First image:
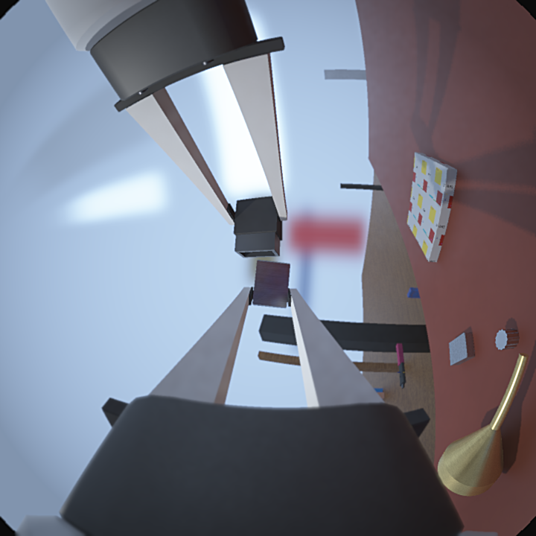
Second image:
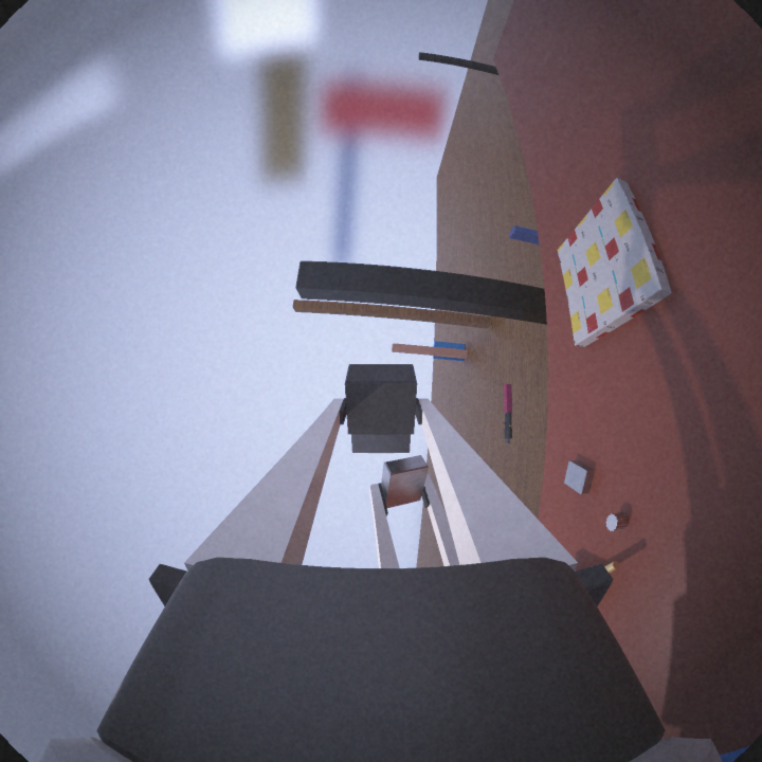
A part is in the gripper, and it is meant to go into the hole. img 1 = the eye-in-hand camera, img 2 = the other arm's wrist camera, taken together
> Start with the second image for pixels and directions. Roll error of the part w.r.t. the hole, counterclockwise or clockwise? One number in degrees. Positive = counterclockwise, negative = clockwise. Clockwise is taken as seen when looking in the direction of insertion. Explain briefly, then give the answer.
Across its leading end, its midline runs from (388, 467) to (423, 460)
Matched to the hole, that would run from (387, 462) to (425, 464)
So it's rolled about 19° clockwise
=> -19
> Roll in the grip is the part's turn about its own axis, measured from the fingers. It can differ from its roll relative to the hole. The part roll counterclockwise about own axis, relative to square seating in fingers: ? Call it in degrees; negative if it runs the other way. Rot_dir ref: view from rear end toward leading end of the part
-5
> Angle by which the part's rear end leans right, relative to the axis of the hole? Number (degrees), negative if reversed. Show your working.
Leading end at (406, 463)
30 mm back along its center line: (400, 497)
If it were straight, that would be at (404, 498)
The difference has a component of 3.8 px left
At about 1.57 px/mm, that's 3.8 / 1.57 = 2.4 mm
Its rear end leans asin(2.4 / 30) = 5° that way, so its leading end points right
=> -5
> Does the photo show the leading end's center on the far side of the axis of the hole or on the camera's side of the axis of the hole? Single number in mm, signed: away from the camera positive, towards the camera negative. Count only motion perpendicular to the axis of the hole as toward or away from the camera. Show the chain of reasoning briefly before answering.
The second image: leading end at (406, 463), hole at (381, 443)
The first image: leading end at (273, 262), hole at (257, 254)
Let g be the gap along the axis, d the offset away from the second image's camera, and s the offset to the right in the second image
s ≈ 15.0 mm
In the second image it looks 12.0 mm out along the axis: 0.79 g - 0.62 d + 0.03 s = 12.0
In the first image it looks 5.6 mm out along the axis: 0.96 g + 0.26 d - 0.1 s = 5.6
Solving: g = 9.2 mm, d = -6.8 mm
=> -6.8
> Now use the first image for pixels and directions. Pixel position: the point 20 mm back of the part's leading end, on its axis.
(270, 289)
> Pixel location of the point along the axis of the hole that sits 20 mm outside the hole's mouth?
(256, 279)
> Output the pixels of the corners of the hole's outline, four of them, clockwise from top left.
(238, 252), (271, 250), (275, 255), (244, 257)
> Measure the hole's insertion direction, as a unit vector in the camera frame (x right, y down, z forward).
[0.03, -0.97, 0.22]
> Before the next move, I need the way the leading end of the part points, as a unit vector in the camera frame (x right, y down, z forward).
[0.10, -0.98, 0.16]
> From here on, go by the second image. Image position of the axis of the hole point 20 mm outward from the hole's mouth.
(381, 468)
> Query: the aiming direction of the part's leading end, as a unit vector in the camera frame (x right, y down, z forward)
[0.08, -0.87, -0.49]
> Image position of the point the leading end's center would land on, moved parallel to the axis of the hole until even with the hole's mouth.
(407, 451)
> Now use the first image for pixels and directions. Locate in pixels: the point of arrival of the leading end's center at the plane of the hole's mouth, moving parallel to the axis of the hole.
(273, 250)
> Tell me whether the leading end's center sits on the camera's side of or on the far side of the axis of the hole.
camera's side
